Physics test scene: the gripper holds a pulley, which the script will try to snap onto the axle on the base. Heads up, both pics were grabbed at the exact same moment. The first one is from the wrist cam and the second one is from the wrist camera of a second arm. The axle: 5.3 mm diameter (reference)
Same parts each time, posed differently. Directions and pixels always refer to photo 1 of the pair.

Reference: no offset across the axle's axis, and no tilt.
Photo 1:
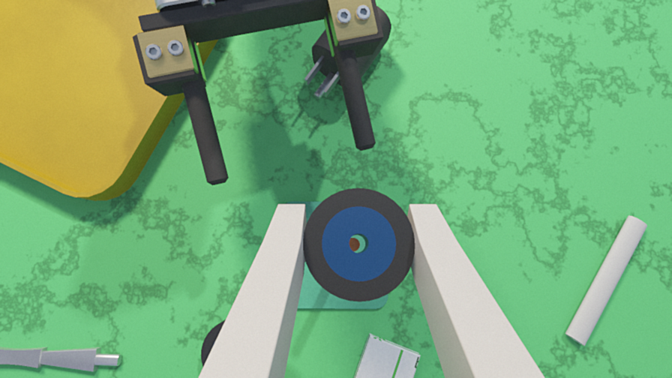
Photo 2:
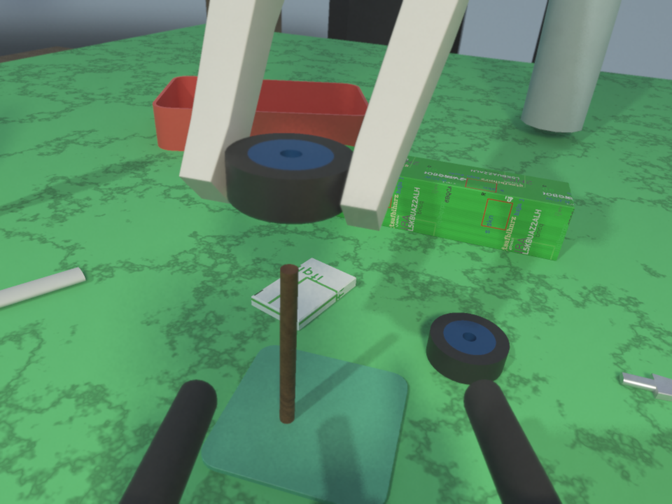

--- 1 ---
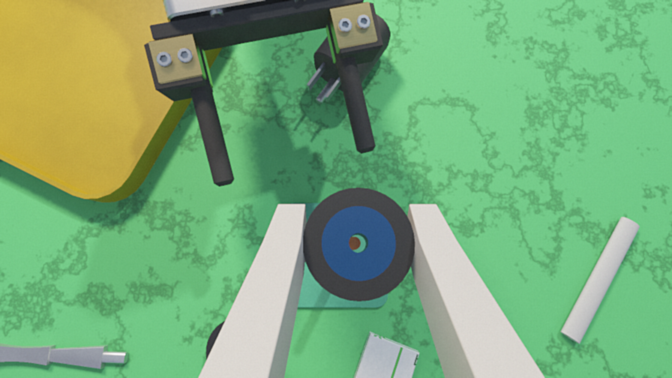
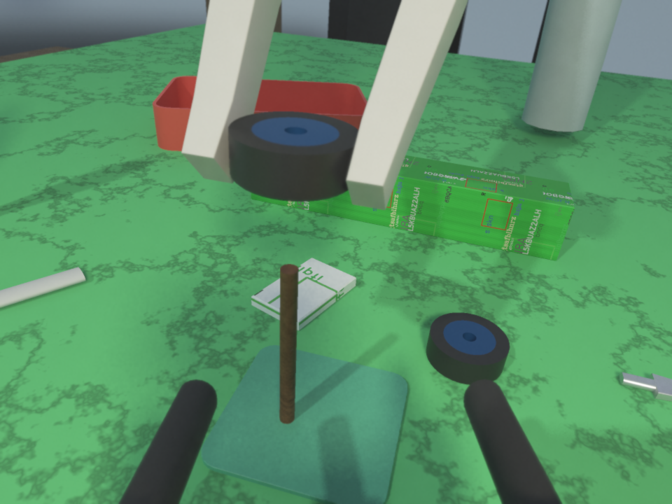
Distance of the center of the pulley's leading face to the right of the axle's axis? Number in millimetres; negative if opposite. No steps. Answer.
-0.6

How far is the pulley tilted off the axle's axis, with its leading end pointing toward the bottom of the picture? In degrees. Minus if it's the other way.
0
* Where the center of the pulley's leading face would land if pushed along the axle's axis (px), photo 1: [352, 245]
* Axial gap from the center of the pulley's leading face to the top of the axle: 28.3 mm

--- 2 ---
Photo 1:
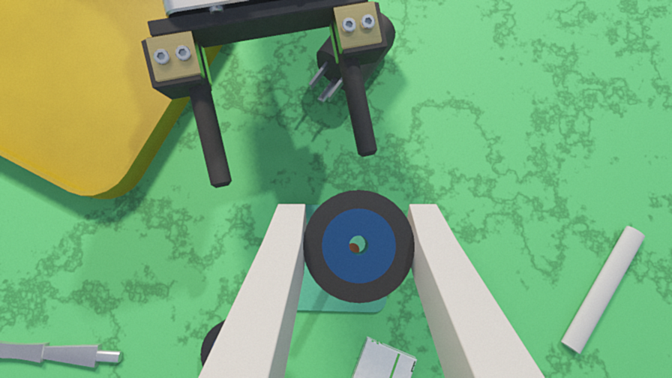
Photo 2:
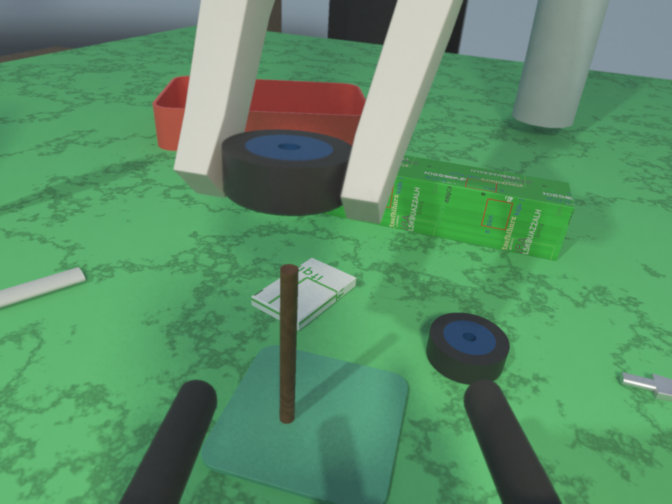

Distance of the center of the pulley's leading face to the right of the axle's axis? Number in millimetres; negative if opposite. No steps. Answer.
0.0

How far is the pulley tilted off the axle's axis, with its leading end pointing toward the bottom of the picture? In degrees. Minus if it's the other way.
-3
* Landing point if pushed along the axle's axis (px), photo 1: [352, 244]
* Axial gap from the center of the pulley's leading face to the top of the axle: 24.9 mm

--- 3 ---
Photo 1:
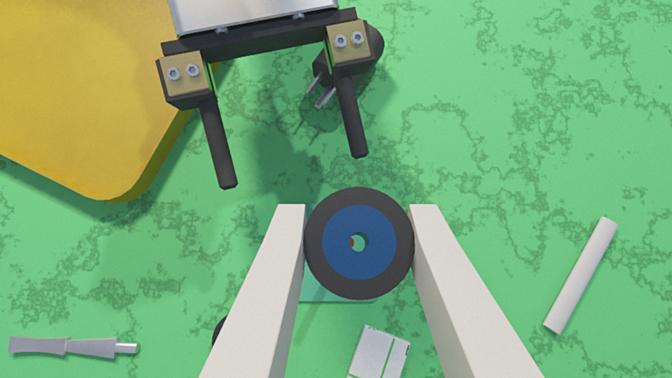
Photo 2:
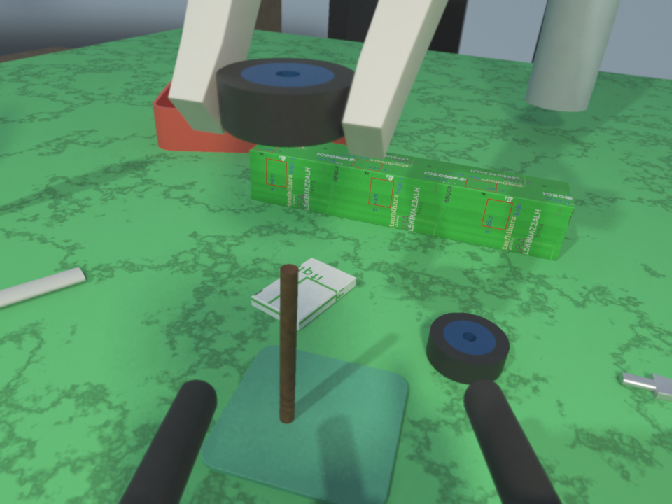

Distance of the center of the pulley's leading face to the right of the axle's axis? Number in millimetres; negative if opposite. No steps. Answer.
1.0

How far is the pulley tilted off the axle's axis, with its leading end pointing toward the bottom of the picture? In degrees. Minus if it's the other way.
3
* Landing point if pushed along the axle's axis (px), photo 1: [350, 245]
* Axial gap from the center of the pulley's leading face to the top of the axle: 41.4 mm

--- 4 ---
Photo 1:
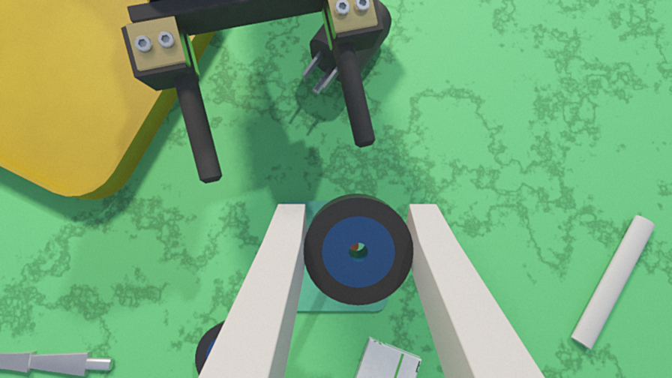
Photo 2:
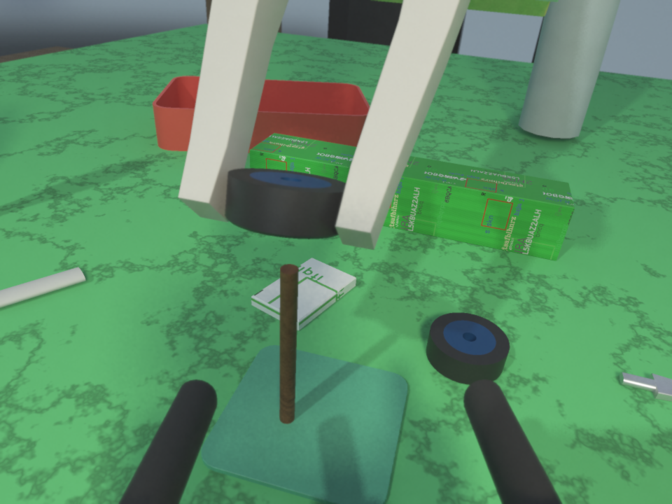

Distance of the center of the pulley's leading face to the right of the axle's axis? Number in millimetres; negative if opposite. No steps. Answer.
0.8

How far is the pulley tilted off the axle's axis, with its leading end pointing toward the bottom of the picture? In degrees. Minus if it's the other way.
-15
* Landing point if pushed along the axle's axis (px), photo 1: [353, 243]
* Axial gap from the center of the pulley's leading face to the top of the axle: 15.2 mm
